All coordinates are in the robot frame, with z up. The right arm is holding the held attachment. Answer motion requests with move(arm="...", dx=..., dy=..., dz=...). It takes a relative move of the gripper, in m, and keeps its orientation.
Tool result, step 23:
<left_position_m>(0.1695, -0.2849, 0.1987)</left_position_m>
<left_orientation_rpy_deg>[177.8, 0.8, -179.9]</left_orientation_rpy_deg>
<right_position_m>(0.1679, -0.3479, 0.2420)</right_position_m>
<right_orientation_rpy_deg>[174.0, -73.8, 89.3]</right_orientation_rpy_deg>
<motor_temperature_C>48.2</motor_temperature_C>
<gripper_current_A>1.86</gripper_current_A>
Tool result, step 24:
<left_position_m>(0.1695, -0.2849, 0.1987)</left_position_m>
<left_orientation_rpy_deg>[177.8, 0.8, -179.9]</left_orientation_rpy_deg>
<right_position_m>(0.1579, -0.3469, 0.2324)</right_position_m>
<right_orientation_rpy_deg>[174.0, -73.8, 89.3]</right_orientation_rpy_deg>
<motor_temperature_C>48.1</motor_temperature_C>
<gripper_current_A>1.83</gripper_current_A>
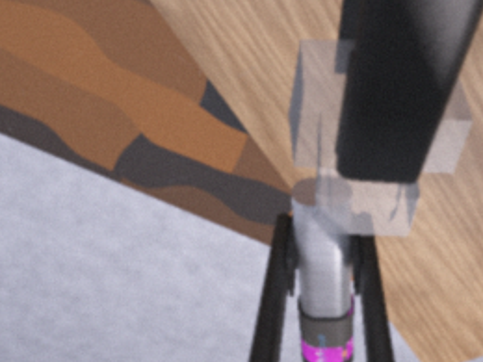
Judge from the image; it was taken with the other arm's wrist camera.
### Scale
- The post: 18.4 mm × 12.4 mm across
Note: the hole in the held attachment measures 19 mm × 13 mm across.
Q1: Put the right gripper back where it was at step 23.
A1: move(arm="right", dx=0.0100, dy=-0.0010, dz=0.0096)

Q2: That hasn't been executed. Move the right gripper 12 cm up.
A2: move(arm="right", dx=0.0000, dy=0.0000, dz=0.1200)
